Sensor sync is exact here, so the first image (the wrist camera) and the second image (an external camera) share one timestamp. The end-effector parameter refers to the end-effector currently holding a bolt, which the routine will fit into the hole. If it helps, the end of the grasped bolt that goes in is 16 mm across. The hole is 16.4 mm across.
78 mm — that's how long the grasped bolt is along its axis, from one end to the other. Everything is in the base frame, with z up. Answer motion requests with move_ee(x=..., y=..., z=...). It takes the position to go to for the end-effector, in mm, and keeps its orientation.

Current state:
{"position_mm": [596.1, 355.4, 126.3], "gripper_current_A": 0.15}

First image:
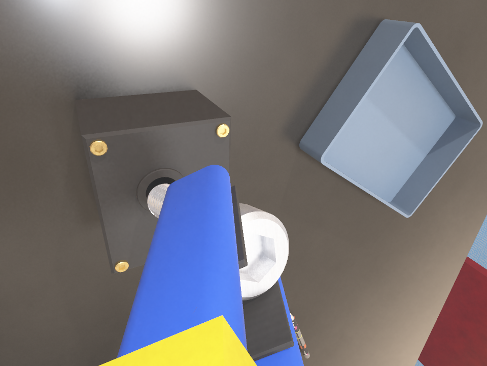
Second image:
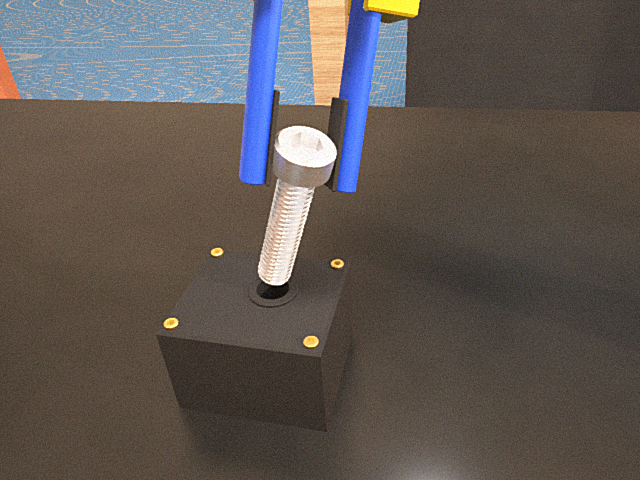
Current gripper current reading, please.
0.15 A

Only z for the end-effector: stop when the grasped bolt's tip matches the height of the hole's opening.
move_ee(x=596.1, y=355.4, z=118.2)
